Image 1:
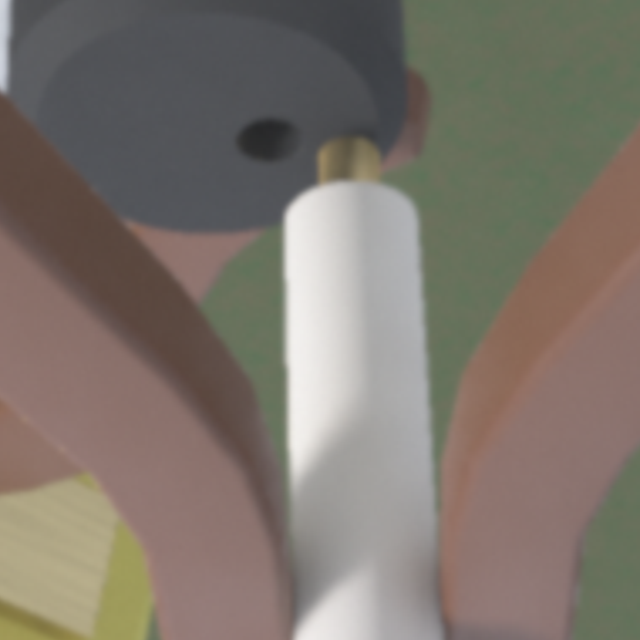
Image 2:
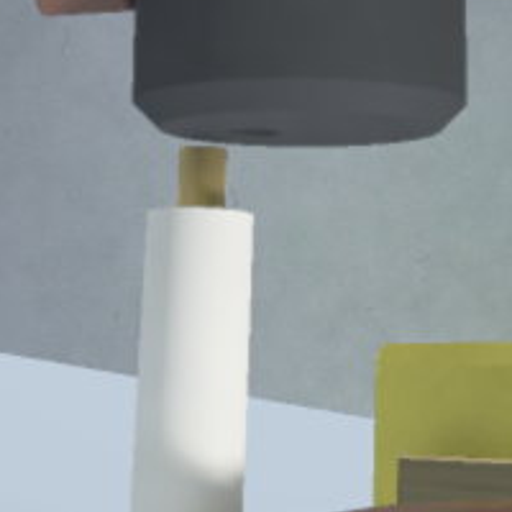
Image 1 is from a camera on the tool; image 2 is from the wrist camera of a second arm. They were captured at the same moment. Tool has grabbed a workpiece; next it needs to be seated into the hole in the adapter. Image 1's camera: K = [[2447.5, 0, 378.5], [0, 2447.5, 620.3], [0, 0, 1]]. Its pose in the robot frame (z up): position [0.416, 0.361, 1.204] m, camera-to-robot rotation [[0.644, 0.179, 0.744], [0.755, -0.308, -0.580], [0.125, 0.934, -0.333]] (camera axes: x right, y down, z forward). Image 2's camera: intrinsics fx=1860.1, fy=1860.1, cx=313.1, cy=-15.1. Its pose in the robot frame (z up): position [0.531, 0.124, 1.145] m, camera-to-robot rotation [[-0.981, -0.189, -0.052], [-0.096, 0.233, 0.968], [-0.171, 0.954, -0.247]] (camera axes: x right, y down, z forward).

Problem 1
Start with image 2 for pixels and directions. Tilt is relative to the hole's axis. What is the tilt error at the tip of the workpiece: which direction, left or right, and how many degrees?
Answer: Right, 2°
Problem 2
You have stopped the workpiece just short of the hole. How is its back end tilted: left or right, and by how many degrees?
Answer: Left, 2°
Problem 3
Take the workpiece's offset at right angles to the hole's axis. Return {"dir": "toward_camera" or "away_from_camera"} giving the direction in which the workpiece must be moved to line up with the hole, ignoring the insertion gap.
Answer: {"dir": "toward_camera"}
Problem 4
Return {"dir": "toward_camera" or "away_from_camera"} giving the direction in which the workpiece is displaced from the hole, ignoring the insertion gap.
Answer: {"dir": "away_from_camera"}
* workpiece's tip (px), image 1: (348, 154)
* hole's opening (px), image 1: (270, 141)
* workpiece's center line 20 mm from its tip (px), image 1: (359, 414)
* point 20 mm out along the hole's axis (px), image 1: (276, 394)
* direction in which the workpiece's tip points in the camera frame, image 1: [-0.04, -0.90, 0.44]
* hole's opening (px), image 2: (252, 133)
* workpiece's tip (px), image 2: (203, 148)
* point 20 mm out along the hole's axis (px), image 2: (248, 388)
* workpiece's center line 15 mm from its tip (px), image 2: (194, 335)
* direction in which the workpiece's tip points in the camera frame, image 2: [0.03, -0.97, 0.23]
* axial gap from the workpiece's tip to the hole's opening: 0.9 mm
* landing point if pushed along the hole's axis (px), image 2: (203, 137)
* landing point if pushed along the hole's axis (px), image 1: (348, 143)
